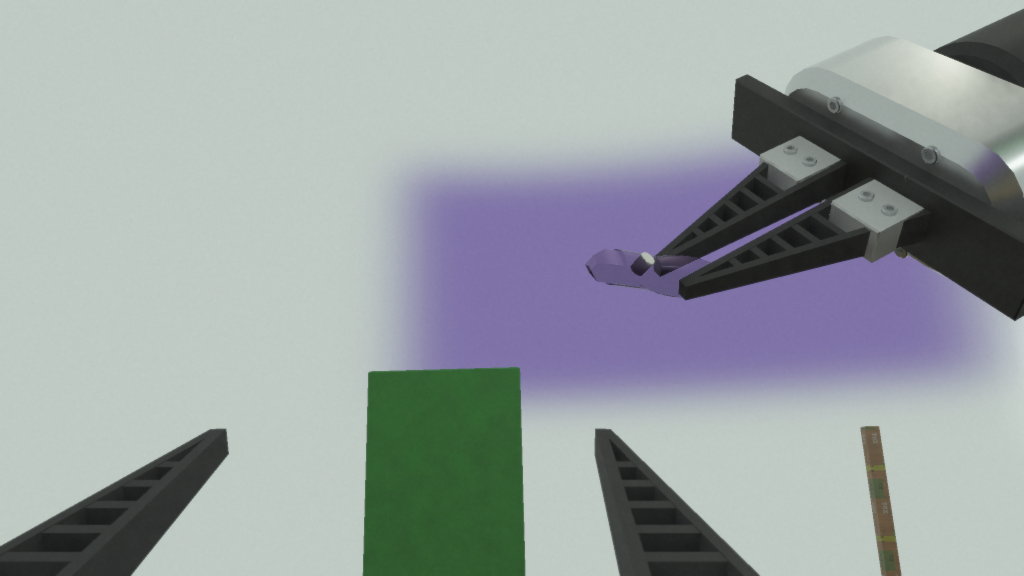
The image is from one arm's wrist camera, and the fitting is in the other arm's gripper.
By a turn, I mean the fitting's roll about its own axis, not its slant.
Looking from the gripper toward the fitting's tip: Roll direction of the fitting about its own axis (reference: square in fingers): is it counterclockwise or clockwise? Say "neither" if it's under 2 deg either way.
Counterclockwise

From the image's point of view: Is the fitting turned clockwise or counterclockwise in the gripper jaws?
Clockwise

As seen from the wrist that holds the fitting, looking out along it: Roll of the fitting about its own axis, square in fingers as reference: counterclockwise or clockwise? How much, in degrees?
Counterclockwise, 16.3 deg
